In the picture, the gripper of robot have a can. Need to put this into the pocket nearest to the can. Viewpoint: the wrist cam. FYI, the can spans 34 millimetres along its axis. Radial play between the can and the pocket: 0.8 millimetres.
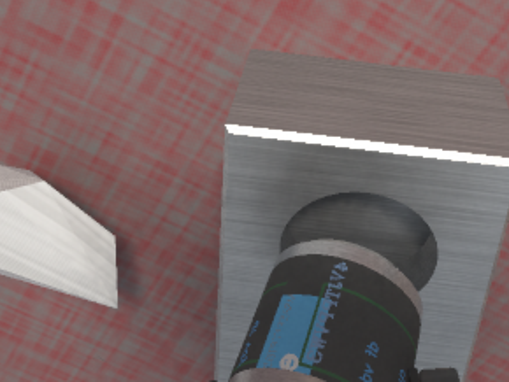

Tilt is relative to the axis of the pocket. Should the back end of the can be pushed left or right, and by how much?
Right, 13°

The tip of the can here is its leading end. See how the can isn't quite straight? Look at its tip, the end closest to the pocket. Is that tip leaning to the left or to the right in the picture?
Right

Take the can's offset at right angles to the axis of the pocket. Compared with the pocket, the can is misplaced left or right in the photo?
Left

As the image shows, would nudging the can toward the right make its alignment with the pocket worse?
No

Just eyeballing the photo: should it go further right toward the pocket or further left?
It should go further right.

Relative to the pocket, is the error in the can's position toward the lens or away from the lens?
Away from the lens

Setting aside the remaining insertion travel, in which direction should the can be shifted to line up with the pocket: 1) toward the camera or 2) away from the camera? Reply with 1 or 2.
1

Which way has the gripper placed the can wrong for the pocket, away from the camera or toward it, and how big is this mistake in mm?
Away from the camera, 4.7 mm.

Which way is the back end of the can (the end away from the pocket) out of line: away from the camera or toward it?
Away from the camera

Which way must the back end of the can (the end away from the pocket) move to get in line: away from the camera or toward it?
Toward it

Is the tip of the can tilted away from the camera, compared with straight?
No
